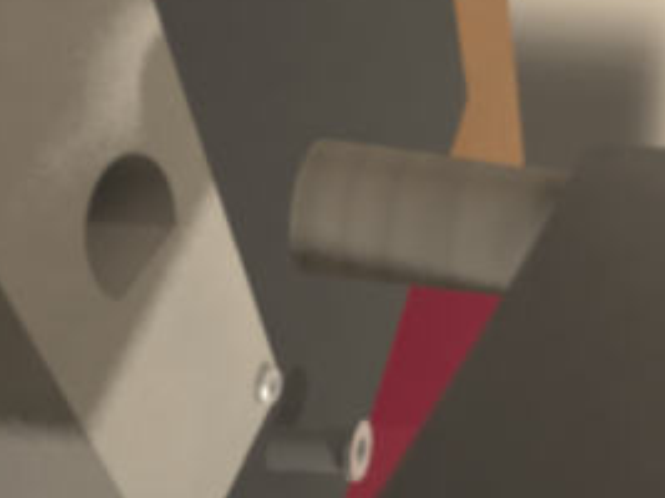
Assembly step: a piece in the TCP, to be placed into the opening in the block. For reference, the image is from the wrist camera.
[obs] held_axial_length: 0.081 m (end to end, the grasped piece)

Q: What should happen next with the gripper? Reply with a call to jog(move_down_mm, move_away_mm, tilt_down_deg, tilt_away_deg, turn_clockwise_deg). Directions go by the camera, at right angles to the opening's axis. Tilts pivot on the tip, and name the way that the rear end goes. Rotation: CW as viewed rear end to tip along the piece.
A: jog(3.9, 1.5, -4, -3, 0)
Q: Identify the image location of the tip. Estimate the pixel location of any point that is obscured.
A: [316, 207]
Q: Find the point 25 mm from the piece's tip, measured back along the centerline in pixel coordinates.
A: [519, 232]
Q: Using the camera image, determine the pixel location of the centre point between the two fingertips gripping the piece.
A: [655, 229]
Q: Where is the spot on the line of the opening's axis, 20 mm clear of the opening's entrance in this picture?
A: [301, 237]
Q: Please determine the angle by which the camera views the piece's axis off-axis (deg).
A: 72.6°
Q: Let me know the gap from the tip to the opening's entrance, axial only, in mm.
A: 22 mm
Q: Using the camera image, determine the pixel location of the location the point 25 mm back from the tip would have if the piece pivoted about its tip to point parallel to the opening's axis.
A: [519, 219]
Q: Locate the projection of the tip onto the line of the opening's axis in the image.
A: [318, 238]
